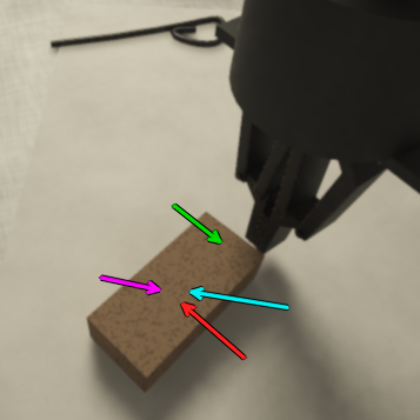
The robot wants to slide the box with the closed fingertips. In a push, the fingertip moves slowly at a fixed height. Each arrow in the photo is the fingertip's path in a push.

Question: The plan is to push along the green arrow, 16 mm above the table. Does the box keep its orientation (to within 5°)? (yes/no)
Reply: no
